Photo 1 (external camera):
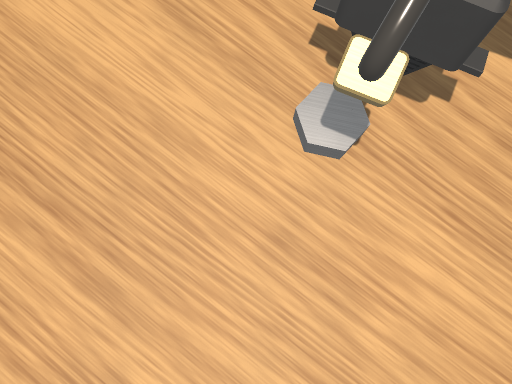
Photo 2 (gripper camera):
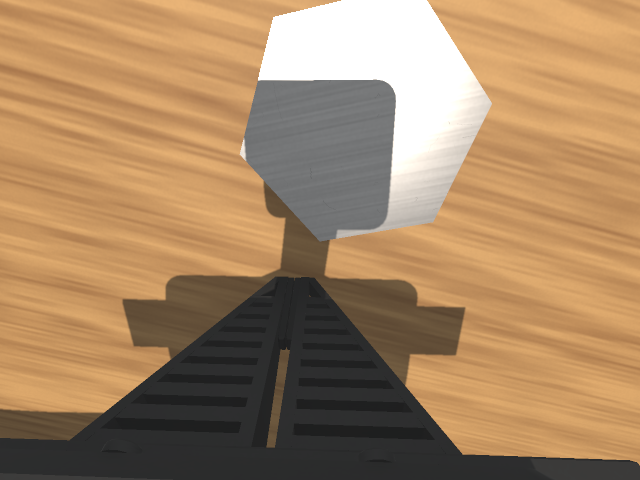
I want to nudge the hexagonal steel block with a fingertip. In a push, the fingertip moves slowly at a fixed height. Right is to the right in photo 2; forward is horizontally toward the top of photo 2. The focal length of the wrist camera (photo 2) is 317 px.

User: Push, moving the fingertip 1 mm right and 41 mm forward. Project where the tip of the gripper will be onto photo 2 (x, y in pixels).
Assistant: (296, 148)

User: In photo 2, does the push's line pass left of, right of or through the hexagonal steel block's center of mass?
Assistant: Left of it

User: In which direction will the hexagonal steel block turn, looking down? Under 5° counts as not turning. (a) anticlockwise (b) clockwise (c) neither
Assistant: b

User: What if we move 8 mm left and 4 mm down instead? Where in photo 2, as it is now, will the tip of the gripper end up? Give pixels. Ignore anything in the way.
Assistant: (272, 276)

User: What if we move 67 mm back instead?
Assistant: (299, 435)
